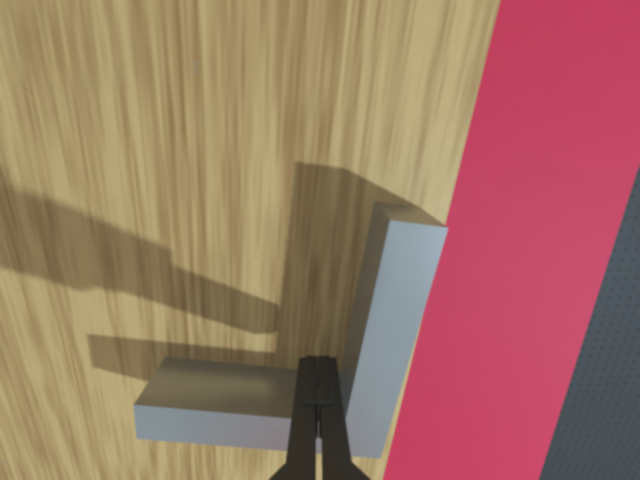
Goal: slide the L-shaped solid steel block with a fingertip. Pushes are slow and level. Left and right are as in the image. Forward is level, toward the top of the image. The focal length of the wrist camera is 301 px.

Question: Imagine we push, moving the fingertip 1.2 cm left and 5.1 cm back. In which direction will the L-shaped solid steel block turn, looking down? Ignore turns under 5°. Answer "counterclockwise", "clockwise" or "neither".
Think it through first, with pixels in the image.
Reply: The push goes from (317, 371) to (296, 445).
In the image, it goes mostly down.
The center of mass is at (316, 367). Projected to the push's height, it's at (316, 381).
The push's line passes through the center of mass.
Pushing down, through the center of mass, slides it with almost no turn.
Answer: neither
